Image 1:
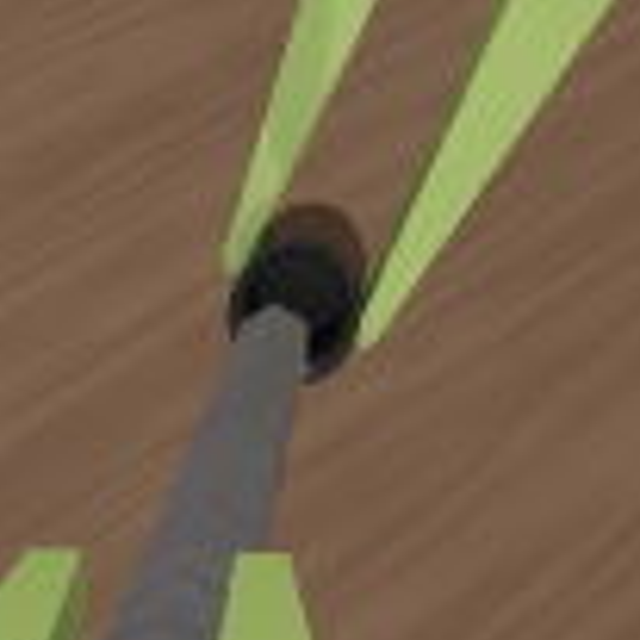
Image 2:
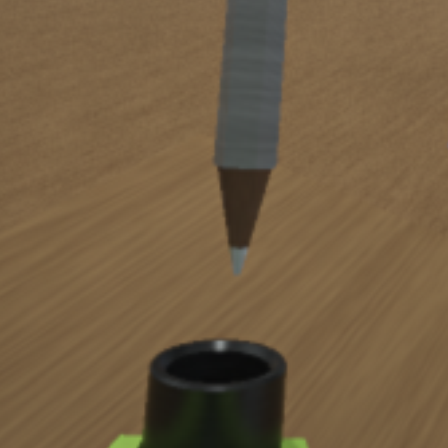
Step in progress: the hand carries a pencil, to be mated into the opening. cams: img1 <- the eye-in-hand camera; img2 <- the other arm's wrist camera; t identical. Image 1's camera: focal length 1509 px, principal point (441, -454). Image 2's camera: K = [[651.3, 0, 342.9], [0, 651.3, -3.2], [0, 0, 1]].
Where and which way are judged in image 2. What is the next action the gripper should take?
It's lined up and straight, so push it straight in.
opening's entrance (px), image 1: (294, 312)
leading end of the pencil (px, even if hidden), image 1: (281, 319)
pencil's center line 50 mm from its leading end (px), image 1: (249, 422)
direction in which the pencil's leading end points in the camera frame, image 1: [-0.04, 0.29, 0.96]
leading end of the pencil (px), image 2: (236, 274)
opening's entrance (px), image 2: (219, 360)
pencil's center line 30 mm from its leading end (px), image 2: (252, 60)
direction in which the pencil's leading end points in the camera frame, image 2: [-0.05, 0.98, -0.19]
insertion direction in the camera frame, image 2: [-0.05, 0.98, -0.19]
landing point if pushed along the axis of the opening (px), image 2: (230, 362)
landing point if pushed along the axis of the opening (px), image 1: (287, 302)
